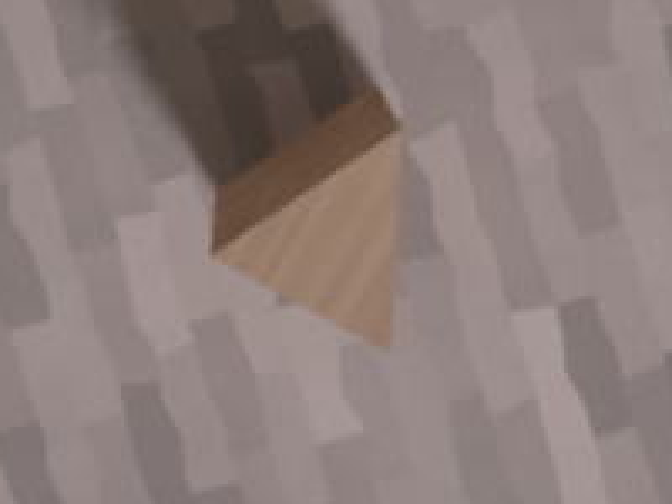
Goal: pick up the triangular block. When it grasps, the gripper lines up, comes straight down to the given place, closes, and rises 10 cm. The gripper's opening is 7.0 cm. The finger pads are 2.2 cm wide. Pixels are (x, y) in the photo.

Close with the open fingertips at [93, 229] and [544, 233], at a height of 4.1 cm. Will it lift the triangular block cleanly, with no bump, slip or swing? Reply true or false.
false
